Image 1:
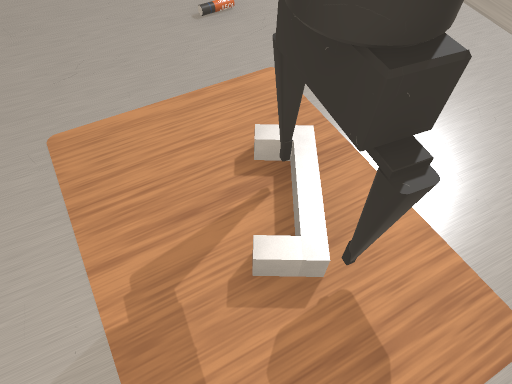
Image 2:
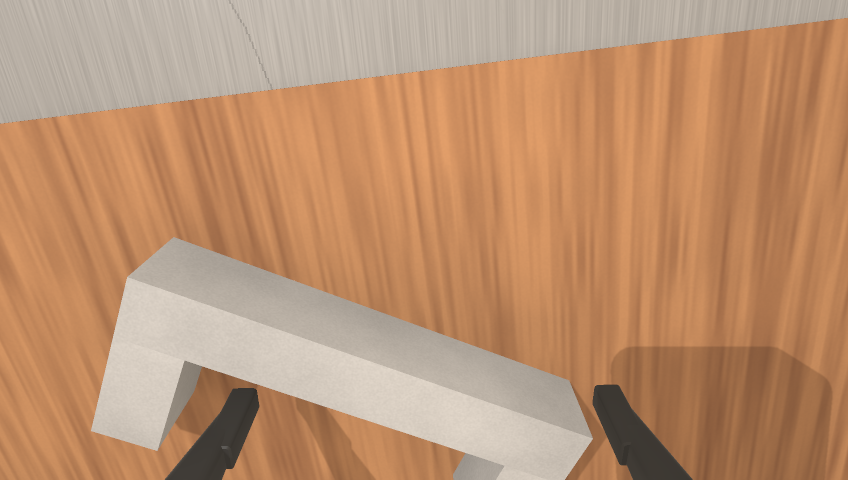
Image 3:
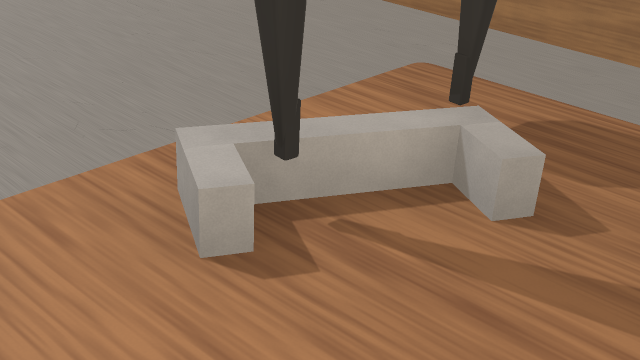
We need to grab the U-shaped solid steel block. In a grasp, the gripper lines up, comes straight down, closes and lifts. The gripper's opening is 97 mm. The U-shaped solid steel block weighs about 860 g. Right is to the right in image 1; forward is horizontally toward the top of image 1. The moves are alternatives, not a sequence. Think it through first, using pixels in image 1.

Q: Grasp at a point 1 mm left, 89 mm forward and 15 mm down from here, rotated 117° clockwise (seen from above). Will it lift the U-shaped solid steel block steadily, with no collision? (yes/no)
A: Open fingertips: (251, 134) and (351, 141)
Their height above the table: 9 mm
Way in: clear.
The fingers overlap it by 19 mm from their tips.
They meet a corner or a slope.
That's too steep for friction to hold.
Answer: no

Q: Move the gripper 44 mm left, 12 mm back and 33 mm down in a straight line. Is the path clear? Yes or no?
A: Path of the gripper's tip: (313, 204) to (255, 237)
Height above the table: 24 mm to -8 mm
After 12 mm, a finger hits the U-shaped solid steel block at (329, 259).
Answer: No
